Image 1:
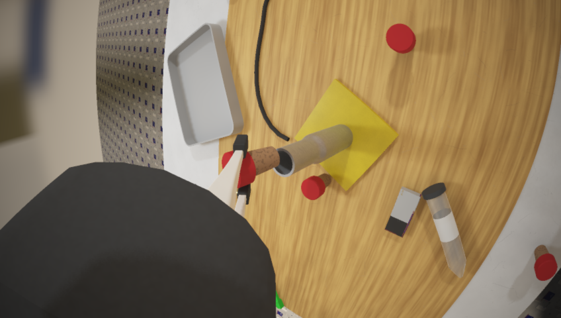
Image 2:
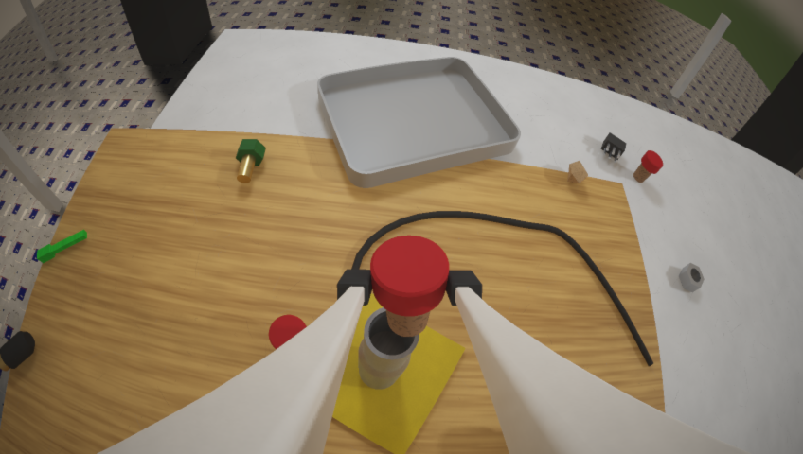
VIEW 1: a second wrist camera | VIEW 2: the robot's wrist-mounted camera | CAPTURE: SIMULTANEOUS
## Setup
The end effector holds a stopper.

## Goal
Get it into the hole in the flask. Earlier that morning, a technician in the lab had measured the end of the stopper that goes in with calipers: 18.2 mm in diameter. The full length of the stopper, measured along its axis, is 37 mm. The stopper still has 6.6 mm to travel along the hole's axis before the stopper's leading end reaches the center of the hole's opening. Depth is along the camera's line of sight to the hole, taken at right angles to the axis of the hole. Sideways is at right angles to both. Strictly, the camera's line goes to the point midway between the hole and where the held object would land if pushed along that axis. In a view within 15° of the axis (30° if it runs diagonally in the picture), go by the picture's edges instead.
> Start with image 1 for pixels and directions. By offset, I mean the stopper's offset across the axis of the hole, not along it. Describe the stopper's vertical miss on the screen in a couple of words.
Too far up
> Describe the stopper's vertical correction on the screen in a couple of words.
Move it down
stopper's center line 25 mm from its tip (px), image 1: (244, 166)
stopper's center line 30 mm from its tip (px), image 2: (409, 274)
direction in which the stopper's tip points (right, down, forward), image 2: [0.00, 0.69, 0.72]
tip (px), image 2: (407, 319)
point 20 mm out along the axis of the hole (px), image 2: (396, 319)
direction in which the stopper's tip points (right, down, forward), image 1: [0.78, -0.27, 0.57]
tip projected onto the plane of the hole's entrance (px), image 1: (278, 154)
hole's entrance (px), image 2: (391, 332)
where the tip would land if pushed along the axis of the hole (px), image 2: (405, 323)
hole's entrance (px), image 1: (282, 162)
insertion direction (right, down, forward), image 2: [-0.11, 0.50, 0.86]
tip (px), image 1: (273, 156)
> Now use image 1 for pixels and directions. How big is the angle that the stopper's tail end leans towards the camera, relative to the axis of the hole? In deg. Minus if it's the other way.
-15
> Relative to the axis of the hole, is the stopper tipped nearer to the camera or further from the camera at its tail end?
further
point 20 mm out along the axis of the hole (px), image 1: (265, 170)
